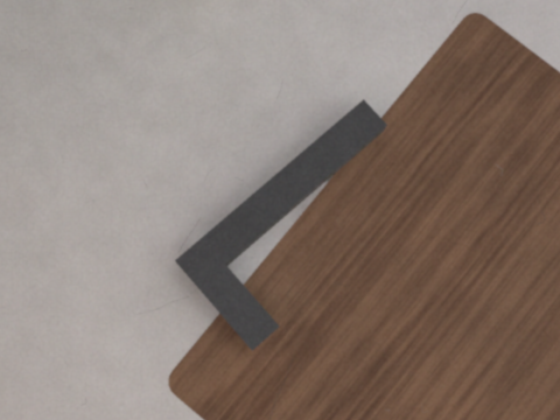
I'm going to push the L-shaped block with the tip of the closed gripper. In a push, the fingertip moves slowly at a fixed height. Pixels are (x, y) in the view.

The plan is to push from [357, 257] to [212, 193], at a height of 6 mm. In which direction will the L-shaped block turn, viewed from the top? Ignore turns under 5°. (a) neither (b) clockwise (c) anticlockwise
c
